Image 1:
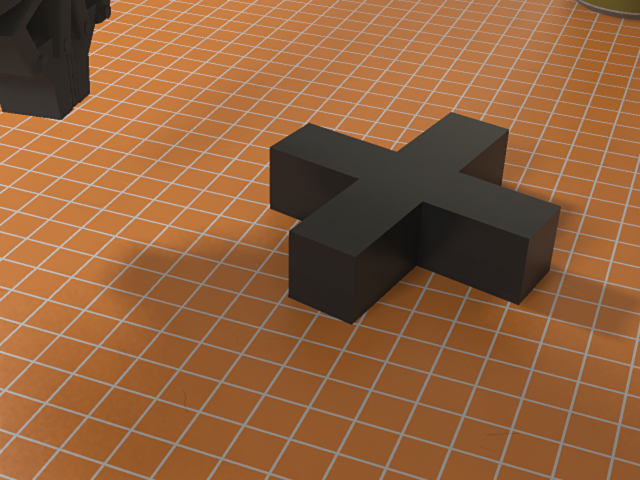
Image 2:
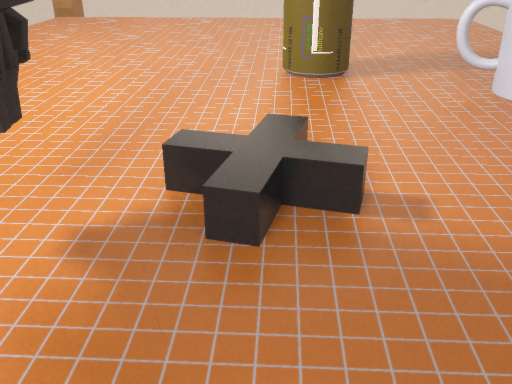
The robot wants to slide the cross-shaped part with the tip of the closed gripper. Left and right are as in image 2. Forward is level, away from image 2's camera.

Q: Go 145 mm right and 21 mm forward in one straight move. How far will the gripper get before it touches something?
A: All the way
